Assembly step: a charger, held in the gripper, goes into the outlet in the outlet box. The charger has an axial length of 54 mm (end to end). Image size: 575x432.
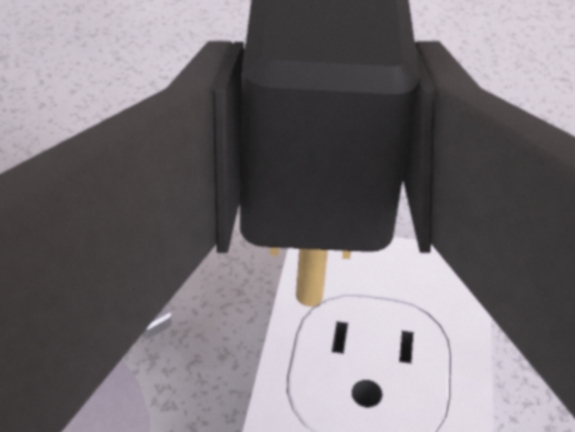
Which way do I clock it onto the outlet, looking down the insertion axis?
Clockwise

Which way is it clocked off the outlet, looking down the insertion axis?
Counterclockwise

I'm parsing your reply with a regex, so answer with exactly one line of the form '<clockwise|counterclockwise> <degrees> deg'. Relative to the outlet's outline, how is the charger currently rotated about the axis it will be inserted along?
counterclockwise 9 deg

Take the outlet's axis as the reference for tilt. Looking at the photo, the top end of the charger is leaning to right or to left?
right

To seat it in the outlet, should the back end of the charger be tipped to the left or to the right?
left

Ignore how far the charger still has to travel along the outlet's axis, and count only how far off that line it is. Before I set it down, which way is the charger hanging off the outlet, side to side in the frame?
Left

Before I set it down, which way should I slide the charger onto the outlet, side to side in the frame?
Right

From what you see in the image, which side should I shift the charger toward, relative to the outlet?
The right

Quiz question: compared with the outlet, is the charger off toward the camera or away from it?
Away from it

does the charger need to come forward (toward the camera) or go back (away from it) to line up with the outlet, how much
forward, 1.8 mm

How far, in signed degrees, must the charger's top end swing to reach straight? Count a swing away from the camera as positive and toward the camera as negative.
+4°

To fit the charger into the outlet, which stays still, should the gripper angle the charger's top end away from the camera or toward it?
Angle the top end 4 degrees away from the camera.

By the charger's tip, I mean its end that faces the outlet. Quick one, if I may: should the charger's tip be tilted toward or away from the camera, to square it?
Toward
